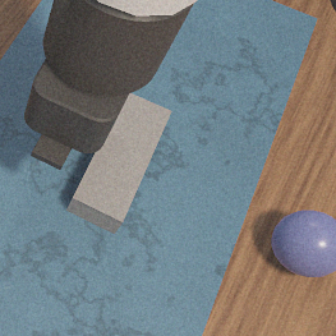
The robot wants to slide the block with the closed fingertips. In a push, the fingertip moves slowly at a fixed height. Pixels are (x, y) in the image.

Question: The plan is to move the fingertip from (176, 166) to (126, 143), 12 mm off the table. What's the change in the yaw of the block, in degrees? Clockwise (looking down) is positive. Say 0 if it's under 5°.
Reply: -21

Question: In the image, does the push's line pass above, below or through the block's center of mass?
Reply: Above it

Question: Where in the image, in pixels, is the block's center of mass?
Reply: (120, 159)
